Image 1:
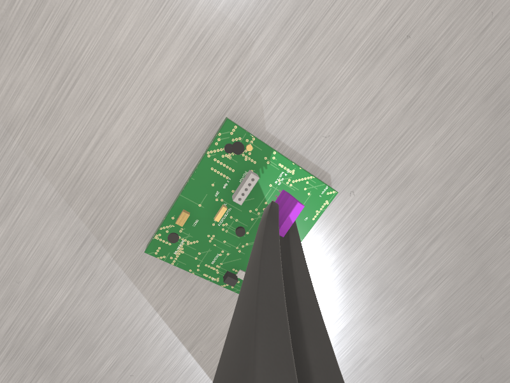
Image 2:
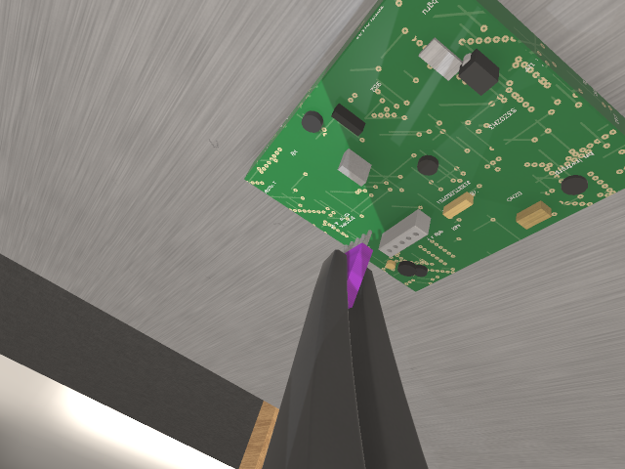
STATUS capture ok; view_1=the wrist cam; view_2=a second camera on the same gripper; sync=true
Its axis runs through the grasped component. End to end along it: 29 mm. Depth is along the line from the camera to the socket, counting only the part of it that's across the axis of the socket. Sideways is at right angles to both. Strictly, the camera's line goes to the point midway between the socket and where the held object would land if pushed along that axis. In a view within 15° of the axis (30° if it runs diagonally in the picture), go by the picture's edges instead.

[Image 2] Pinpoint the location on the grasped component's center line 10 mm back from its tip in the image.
[348, 262]
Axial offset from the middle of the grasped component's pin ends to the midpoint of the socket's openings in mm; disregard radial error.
7 mm
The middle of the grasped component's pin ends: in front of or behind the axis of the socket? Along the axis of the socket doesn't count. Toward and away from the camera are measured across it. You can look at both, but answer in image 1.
behind
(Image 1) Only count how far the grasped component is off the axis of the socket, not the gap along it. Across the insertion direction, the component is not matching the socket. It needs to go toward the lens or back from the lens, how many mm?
Toward the lens, 11 mm.
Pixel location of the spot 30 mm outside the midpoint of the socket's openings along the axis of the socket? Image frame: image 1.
[254, 209]
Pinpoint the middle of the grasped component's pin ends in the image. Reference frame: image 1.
[272, 201]
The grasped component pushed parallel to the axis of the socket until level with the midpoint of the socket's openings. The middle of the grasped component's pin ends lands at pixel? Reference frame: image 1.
[270, 197]
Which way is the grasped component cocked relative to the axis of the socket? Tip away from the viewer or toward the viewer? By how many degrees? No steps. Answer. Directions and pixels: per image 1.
0°
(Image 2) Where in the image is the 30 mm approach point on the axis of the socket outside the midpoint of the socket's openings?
[386, 315]
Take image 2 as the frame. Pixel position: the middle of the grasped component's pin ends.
[358, 239]
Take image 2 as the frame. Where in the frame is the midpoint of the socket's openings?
[401, 243]
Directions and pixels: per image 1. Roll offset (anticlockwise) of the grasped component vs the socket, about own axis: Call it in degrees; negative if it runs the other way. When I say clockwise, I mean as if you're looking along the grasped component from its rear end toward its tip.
0
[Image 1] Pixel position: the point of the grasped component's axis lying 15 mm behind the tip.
[281, 210]
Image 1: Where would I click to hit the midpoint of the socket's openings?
[246, 189]
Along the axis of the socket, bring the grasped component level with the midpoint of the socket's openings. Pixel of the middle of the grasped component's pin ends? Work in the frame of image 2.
[362, 224]
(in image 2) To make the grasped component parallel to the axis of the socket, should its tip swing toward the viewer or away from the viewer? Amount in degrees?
3° away
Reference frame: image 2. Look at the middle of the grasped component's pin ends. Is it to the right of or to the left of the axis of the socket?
left
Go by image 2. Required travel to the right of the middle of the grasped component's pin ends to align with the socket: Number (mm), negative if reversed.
15
